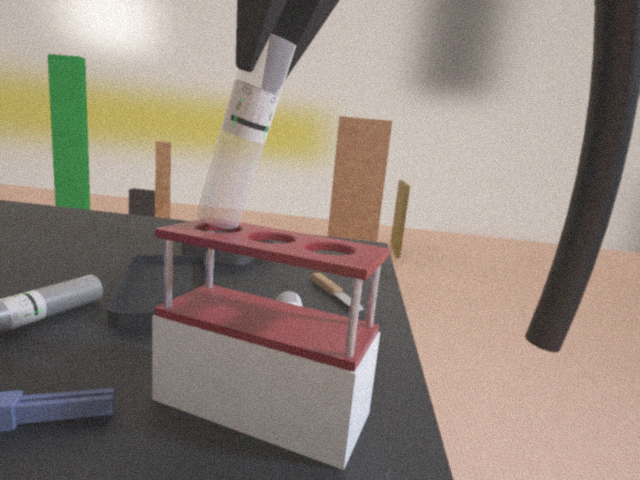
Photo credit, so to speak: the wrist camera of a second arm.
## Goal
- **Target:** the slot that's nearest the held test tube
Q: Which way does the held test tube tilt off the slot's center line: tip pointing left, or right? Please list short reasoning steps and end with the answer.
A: Tip at [217, 220]
50 mm back along its center line: [239, 146]
If it were straight, that would be at [220, 141]
The difference has a component of 19.6 px right
At about 1.67 px/mm, that's 19.6 / 1.67 = 11.7 mm
Its tail end leans asin(11.7 / 50) = 14° that way, so its tip points left
=> Left
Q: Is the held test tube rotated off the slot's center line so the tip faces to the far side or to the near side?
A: Far side
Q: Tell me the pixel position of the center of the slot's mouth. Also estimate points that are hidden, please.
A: [218, 227]
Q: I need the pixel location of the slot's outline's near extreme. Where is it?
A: [218, 232]
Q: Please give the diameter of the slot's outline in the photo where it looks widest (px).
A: 47
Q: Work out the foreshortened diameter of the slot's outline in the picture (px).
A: 10
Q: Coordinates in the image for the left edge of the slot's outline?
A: [195, 226]
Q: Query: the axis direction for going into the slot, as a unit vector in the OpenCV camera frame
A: [-0.09, 0.97, 0.23]
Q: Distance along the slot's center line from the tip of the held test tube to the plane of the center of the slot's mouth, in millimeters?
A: 5.1 mm
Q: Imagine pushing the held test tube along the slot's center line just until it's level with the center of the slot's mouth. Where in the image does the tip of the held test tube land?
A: [216, 228]
